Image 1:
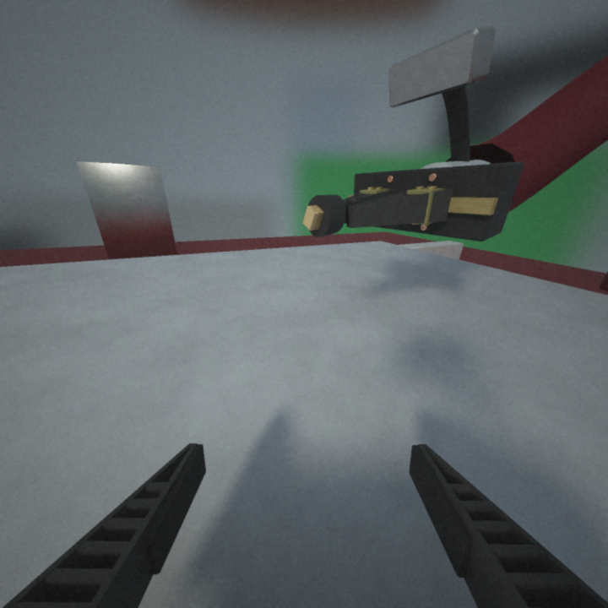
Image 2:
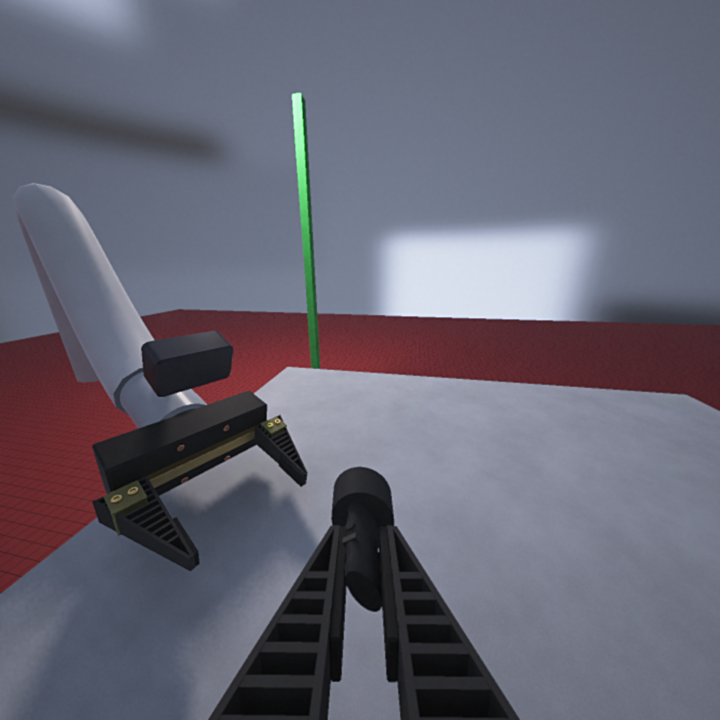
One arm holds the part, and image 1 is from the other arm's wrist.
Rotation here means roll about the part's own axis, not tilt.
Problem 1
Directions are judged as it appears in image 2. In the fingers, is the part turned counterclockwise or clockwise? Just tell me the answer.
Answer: Counterclockwise
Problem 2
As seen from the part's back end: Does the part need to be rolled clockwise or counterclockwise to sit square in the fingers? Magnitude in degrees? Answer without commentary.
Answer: 28.1° clockwise
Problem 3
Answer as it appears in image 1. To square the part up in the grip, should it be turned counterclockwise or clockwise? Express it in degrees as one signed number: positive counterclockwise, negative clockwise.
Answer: 28.1
